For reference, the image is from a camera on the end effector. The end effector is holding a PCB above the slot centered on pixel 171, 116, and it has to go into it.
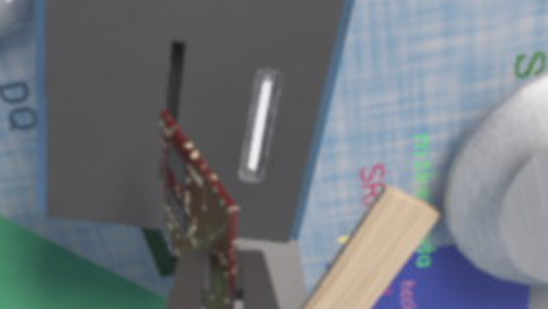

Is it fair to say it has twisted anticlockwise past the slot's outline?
Yes

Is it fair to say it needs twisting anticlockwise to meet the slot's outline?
No

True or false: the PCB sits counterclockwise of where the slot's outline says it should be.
True.

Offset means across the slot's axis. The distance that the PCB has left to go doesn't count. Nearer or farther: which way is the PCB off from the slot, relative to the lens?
Farther

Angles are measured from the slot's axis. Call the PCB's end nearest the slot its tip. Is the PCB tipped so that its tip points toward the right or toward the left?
Its tip points toward the left.
